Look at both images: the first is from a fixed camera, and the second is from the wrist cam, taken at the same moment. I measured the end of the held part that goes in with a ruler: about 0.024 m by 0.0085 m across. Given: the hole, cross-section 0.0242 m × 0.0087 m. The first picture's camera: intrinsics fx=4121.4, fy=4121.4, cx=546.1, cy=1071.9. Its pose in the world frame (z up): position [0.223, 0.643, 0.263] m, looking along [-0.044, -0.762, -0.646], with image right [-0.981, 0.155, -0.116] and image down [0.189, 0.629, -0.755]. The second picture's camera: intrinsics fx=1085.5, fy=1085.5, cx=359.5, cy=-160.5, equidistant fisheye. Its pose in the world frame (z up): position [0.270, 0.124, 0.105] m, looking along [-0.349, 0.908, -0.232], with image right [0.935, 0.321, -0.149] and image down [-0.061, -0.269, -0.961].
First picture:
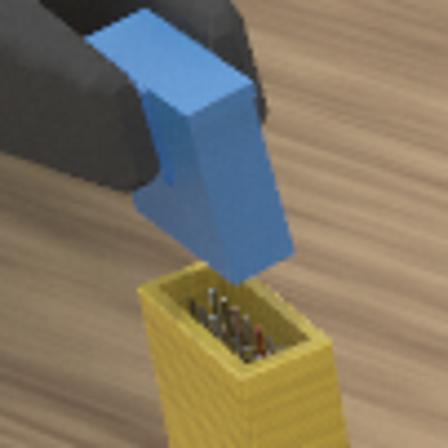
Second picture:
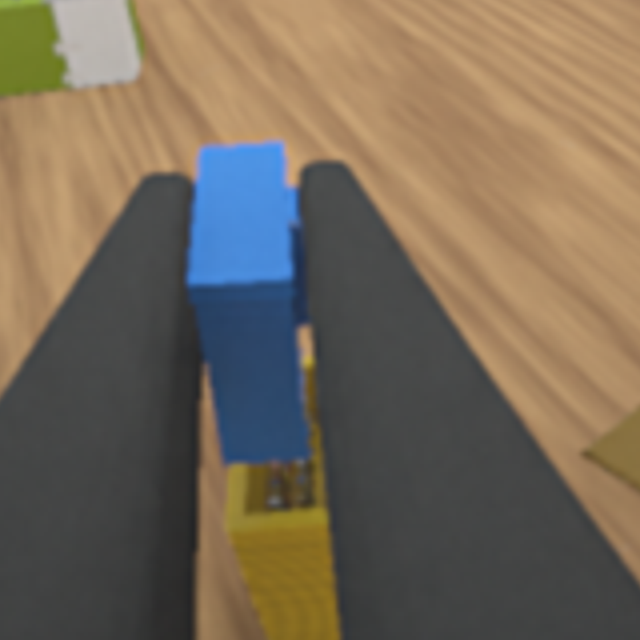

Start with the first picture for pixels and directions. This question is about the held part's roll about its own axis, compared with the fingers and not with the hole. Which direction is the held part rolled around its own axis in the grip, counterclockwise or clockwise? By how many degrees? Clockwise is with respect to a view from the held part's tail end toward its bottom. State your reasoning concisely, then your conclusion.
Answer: Across its bottom, its midline runs from [185, 249] to [245, 218]
Square in the fingers, that would run from [185, 249] to [245, 218]
So it's rolled about 0°
So: 0°
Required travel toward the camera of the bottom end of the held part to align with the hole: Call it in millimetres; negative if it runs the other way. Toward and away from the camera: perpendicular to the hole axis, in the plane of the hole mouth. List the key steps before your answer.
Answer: The first picture: bottom at [215, 234], hole at [232, 312]
The second picture: bottom at [264, 388], hole at [285, 434]
Let g be the gap along the axis, d the offset away from the first picture's camera, and s the offset to the right in the first picture
s ≈ -0.3 mm
In the first picture it looks 9.4 mm out along the axis: 0.87 g + 0.49 d = 9.4
In the second picture it looks 5.6 mm out along the axis: 0.73 g - 0.58 d + 0.37 s = 5.6
Solving: g = 9.6 mm, d = 2.2 mm
So: 2.2
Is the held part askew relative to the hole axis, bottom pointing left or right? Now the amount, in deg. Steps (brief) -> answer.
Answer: Bottom at [215, 234]
20 mm back along its center line: [173, 88]
If it were straight, that would be at [186, 81]
The difference has a component of 14.6 px left
At about 8.64 px/mm, that's 14.6 / 8.64 = 1.7 mm
Its tail end leans asin(1.7 / 20) = 5° that way, so its bottom points right
So: right, 5°
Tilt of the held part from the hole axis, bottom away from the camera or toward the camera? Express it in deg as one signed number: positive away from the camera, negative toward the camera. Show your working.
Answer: Bottom at [215, 234]
20 mm back along its center line: [173, 88]
If it were straight, that would be at [186, 81]
The difference has a component of 3.7 px toward the camera
At about 3.92 px/mm, that's 3.7 / 3.92 = 0.9 mm
Its tail end leans asin(0.9 / 20) = 3° that way, so its bottom points away from the camera
So: 3
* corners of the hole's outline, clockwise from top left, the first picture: [156, 286], [219, 261], [311, 339], [246, 364]
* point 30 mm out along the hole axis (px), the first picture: [190, 85]
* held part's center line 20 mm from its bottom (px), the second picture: [244, 237]
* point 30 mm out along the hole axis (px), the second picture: [230, 224]
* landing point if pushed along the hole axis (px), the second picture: [280, 447]
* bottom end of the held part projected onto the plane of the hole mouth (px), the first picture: [229, 304]
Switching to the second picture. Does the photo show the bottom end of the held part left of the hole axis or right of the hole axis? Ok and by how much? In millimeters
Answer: left, 0.9 mm
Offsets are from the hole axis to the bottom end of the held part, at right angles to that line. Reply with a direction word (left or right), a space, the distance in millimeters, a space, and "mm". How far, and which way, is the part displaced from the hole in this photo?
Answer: left 0.9 mm
